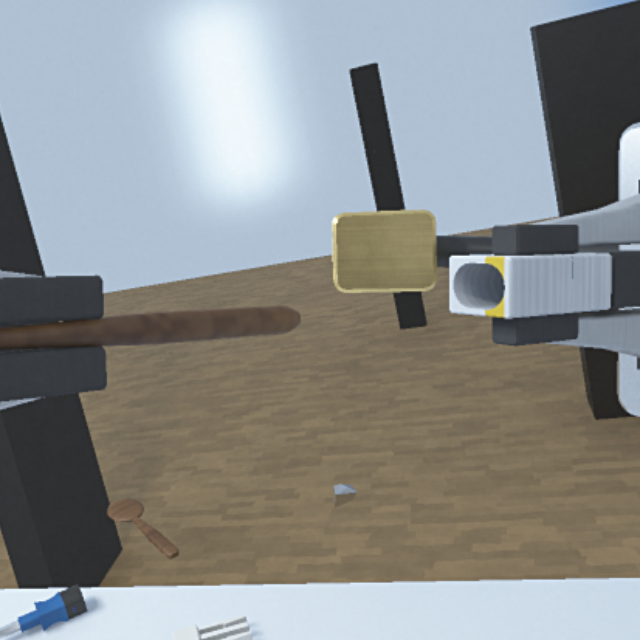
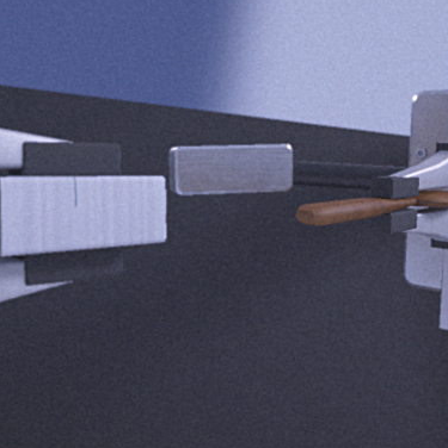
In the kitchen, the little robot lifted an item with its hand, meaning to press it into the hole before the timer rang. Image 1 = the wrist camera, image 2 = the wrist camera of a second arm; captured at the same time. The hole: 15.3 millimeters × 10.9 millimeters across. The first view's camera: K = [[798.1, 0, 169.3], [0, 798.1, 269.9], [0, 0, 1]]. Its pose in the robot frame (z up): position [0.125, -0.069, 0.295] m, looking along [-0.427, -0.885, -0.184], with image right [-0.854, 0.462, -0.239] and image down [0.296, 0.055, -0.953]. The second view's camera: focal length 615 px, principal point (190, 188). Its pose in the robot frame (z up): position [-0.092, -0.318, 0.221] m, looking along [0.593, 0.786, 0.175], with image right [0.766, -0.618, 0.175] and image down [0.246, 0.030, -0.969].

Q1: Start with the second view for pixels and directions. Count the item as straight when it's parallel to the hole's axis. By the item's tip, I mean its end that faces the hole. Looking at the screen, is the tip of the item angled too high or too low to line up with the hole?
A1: Too low
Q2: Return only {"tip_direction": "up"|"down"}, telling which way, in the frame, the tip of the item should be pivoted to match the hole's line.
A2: {"tip_direction": "up"}
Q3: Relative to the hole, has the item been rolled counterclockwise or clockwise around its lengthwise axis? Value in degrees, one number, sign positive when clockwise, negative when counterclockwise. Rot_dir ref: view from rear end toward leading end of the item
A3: -5
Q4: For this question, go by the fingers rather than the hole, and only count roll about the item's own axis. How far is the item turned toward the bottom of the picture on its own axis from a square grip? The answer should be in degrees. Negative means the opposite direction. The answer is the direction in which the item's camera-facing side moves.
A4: 0
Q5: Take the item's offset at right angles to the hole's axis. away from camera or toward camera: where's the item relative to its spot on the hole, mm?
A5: away from camera, 1.0 mm
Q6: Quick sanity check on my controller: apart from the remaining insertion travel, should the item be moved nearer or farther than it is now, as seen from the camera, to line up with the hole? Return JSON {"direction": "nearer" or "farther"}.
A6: {"direction": "nearer"}
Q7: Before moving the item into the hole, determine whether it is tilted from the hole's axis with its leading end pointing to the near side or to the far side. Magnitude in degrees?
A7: Near side, 9 degrees
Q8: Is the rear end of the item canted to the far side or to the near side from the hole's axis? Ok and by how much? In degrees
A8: Far side, 9 degrees
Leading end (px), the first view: (290, 318)
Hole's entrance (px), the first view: (478, 286)
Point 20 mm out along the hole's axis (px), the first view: (415, 289)
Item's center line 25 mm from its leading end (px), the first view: (194, 325)
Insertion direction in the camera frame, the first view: [0.89, -0.03, 0.46]
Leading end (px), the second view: (304, 215)
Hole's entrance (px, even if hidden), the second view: (142, 208)
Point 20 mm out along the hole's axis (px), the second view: (210, 205)
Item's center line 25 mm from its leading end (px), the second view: (348, 209)
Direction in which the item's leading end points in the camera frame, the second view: [-0.68, 0.04, -0.73]
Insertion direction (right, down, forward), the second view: [-0.79, 0.02, -0.62]
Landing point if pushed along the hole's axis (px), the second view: (140, 227)
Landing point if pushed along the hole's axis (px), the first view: (480, 304)
